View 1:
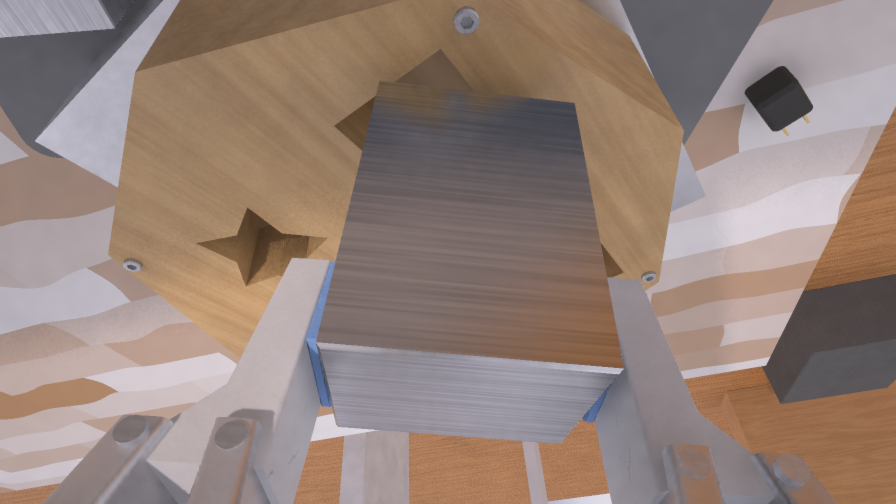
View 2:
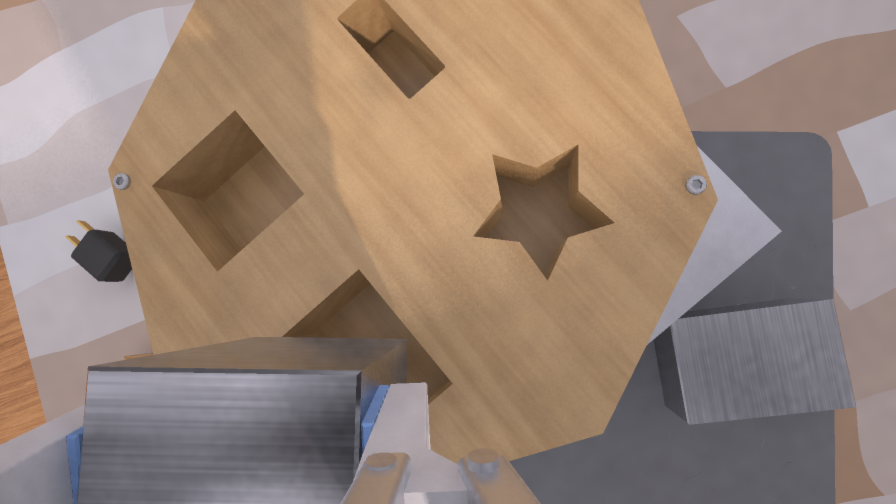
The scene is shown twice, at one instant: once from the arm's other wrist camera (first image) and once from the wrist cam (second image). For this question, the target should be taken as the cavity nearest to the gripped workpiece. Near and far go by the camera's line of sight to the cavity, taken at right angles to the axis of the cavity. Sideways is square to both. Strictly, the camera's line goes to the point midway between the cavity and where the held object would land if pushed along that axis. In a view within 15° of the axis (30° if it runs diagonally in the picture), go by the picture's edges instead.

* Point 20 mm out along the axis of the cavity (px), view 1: (442, 189)
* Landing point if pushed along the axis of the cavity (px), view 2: (342, 388)

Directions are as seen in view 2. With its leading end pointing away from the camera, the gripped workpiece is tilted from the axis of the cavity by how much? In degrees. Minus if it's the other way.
+5.8

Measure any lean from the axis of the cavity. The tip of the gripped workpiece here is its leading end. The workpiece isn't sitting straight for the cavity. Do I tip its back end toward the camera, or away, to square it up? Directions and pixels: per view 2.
Away
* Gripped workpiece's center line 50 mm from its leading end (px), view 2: (276, 434)
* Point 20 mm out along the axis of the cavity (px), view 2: (344, 370)
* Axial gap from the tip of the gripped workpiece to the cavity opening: 12.3 mm
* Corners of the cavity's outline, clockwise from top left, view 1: (333, 125), (440, 48), (534, 167), (439, 218)
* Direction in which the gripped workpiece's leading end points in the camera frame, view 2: [0.02, 0.10, 1.00]
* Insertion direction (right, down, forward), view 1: [-0.06, -0.77, 0.63]

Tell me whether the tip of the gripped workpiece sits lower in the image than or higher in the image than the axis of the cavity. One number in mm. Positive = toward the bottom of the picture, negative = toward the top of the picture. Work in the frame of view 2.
+5.6

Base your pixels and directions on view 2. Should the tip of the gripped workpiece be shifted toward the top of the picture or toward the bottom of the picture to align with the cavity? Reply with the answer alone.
Up
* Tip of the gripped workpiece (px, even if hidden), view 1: (468, 147)
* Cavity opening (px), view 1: (439, 147)
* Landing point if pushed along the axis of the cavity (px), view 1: (465, 123)
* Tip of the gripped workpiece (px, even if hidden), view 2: (330, 395)

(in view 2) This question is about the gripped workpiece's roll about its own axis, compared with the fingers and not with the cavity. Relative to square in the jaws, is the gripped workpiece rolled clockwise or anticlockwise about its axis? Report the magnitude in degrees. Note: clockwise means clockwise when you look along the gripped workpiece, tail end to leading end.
Clockwise, 3.2°

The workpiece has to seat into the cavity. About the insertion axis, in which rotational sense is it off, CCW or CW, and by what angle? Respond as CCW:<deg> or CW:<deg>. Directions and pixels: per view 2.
CCW:48.7

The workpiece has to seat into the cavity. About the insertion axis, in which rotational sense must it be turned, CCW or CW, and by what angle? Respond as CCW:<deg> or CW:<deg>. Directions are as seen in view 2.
CW:48.7
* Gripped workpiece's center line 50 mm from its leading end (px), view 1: (464, 282)
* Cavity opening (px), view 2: (362, 361)

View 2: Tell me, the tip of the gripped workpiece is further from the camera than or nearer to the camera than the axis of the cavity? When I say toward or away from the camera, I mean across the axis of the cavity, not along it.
Further

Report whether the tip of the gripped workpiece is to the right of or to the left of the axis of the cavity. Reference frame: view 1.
Right
